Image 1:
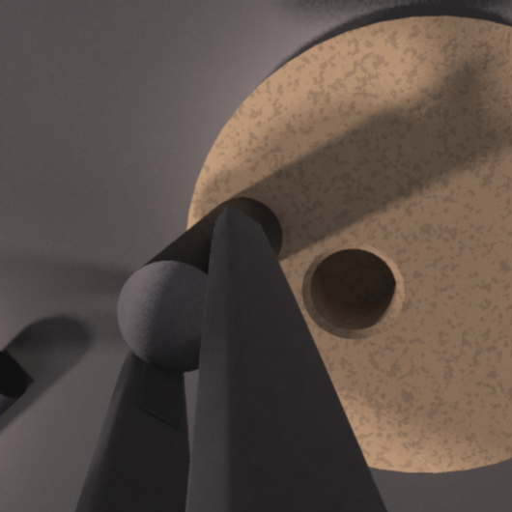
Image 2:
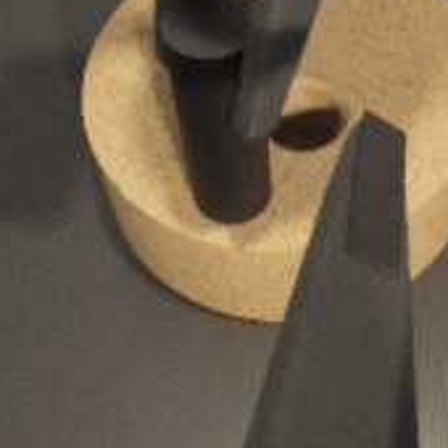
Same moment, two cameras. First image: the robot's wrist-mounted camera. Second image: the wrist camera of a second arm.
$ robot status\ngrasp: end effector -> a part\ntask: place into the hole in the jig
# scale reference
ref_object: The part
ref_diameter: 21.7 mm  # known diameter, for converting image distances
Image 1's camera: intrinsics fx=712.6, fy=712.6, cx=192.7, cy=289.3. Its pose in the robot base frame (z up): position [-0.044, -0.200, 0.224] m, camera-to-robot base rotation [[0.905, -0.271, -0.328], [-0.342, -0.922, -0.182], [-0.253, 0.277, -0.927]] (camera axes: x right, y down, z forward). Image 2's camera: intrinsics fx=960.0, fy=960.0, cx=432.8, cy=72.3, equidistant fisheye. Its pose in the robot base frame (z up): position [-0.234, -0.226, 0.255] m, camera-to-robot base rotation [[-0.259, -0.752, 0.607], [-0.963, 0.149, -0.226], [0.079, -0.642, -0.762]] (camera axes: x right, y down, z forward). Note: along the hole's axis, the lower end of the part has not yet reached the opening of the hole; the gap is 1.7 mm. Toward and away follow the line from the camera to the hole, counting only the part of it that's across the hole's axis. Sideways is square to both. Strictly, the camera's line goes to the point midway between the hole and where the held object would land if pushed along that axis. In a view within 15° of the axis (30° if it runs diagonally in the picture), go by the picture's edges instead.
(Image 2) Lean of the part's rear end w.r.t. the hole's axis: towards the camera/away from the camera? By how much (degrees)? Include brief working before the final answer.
If it were straight, the part would be seen about 33° from end-on
It's seen about 33° from end-on
Its rear end leans 33 - 33 = 0°
Final answer: 0 deg
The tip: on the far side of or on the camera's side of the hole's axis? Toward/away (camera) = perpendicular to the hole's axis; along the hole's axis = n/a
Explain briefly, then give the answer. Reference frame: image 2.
Image 2: tip at (232, 190), hole at (302, 114)
Image 1: tip at (242, 237), hole at (352, 292)
Let g be the gap along the axis, d the offset away from image 2's camera, and s the offset to the right in image 2
s ≈ -21.6 mm
In image 2 it looks -19.6 mm out along the axis: 0.61 g + 0.79 d + 0.05 s = -19.6
In image 1 it looks -30.9 mm across the axis (right is positive): 0.93 d + 0.36 s = -30.9
Solving: g = 1.8 mm, d = -24.9 mm
Final answer: camera's side
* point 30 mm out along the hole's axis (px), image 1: (346, 328)
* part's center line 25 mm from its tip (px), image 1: (222, 260)
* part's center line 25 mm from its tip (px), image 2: (224, 135)
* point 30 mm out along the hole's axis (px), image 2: (299, 44)
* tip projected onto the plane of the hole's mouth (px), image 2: (232, 194)
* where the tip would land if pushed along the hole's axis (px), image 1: (243, 235)
